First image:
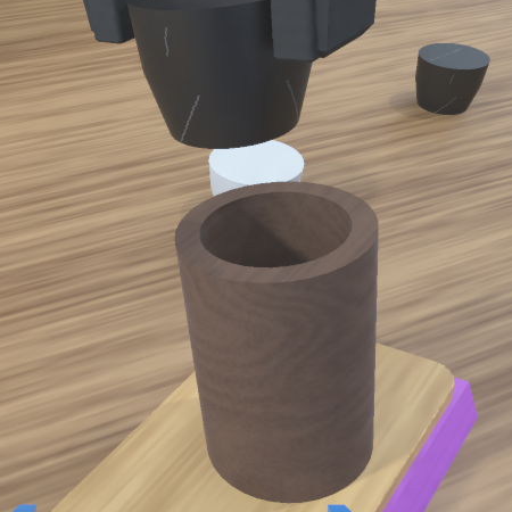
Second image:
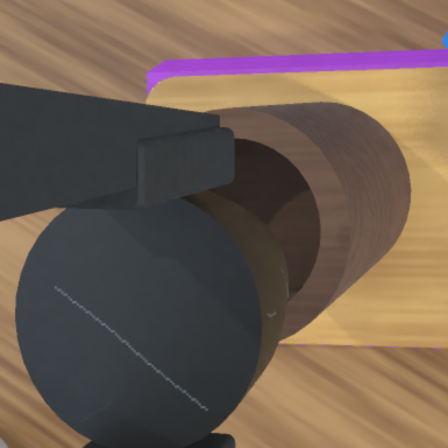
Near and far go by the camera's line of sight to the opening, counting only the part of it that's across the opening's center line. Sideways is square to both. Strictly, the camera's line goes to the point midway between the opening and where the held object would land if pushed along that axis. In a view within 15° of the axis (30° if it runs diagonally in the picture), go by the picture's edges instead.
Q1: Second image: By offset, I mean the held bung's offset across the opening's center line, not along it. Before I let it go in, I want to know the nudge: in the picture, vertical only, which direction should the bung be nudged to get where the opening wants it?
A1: Up
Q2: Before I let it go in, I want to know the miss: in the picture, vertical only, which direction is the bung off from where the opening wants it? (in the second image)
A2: Down
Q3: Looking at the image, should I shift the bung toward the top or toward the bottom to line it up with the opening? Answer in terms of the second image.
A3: Shift it toward the top of the image.
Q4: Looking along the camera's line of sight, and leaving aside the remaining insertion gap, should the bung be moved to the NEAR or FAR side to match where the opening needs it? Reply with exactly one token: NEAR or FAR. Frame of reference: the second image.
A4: FAR
